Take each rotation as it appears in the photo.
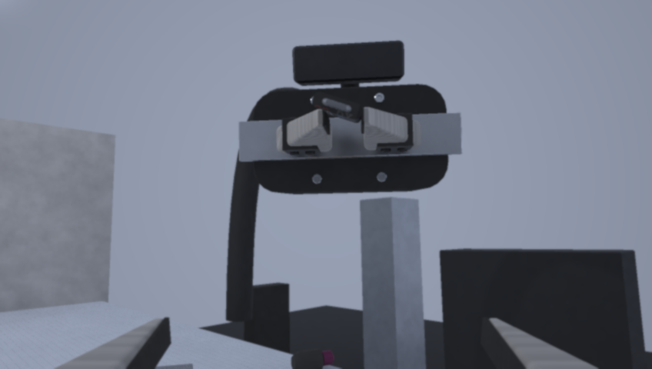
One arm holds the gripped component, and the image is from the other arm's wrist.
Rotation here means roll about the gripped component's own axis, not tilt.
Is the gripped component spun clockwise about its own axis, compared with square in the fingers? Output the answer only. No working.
yes

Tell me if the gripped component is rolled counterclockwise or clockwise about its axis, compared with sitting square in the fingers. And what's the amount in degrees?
clockwise, 20°
